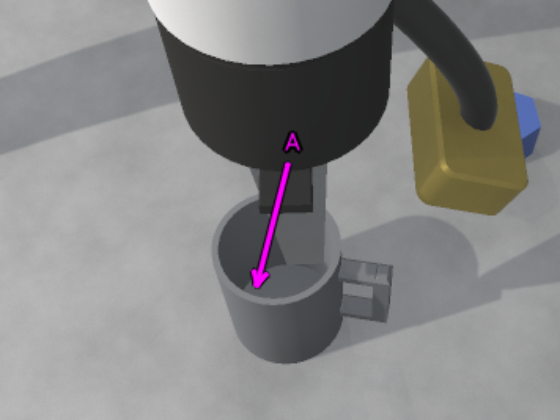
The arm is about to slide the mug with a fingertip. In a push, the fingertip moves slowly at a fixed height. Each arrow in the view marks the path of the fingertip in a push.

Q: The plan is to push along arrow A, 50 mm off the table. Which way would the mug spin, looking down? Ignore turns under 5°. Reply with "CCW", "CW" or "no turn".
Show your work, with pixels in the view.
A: The push goes from (287, 164) to (256, 284).
In the view, it goes mostly down.
The center of mass is at (294, 287). Projected to the push's height, it's at (292, 276).
The push's line passes left of the center of mass.
Pushing down, left of the center of mass, turns it counterclockwise.
Answer: CCW
